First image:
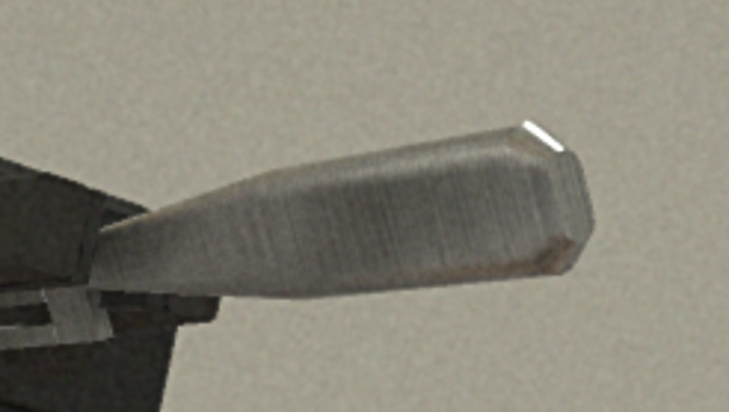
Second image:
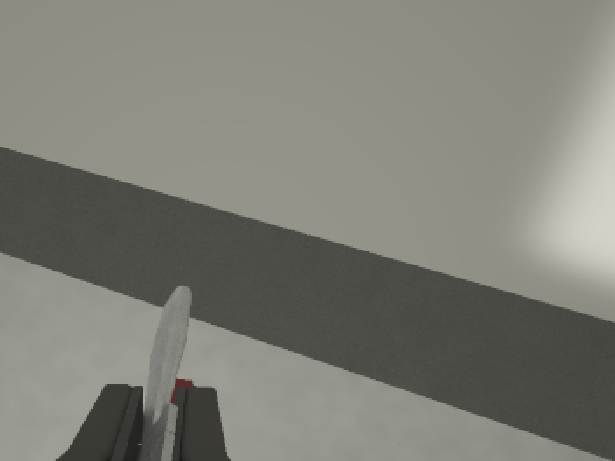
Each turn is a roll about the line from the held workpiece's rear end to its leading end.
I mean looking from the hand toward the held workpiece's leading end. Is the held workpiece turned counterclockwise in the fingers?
No

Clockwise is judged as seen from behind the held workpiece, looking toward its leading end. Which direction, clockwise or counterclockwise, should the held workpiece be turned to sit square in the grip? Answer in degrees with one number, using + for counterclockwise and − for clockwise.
+32

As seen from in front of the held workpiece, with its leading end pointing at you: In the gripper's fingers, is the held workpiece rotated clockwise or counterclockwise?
Counterclockwise
